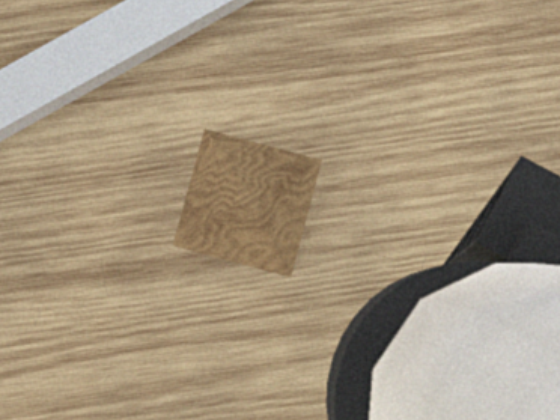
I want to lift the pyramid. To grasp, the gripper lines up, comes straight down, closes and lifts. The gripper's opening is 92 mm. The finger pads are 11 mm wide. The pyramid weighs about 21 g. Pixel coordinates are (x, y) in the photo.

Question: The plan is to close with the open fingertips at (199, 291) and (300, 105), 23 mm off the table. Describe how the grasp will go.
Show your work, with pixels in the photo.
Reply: Way in: clear.
The fingers overlap it by 6 mm from their tips.
They meet a corner or a slope.
That's too steep for friction to hold.
Answer: It slips out of the fingers as they lift.
